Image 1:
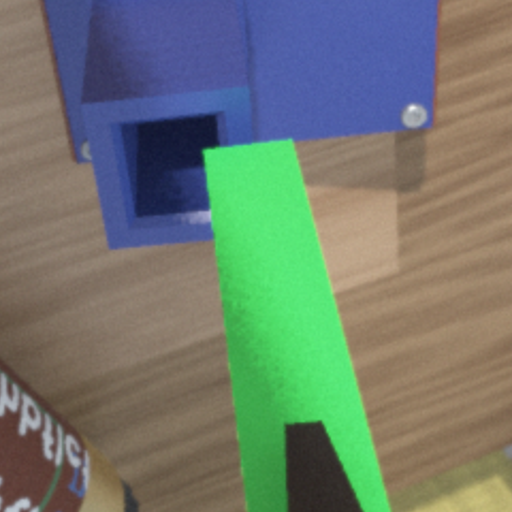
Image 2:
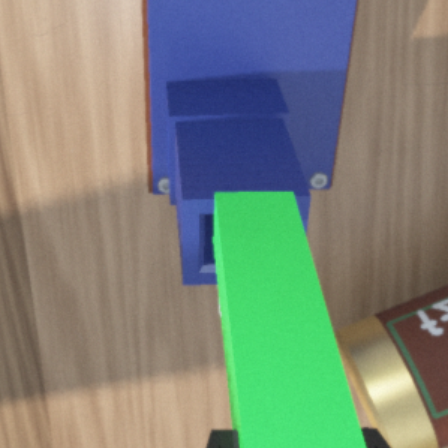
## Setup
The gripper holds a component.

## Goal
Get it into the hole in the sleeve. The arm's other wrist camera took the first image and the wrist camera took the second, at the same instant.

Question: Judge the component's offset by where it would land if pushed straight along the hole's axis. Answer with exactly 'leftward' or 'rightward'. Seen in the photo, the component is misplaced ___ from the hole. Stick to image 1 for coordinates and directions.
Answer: rightward
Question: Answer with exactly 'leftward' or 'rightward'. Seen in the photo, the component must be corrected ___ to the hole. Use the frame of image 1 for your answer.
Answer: leftward
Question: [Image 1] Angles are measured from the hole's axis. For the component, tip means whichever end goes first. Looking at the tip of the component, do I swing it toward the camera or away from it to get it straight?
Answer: Toward
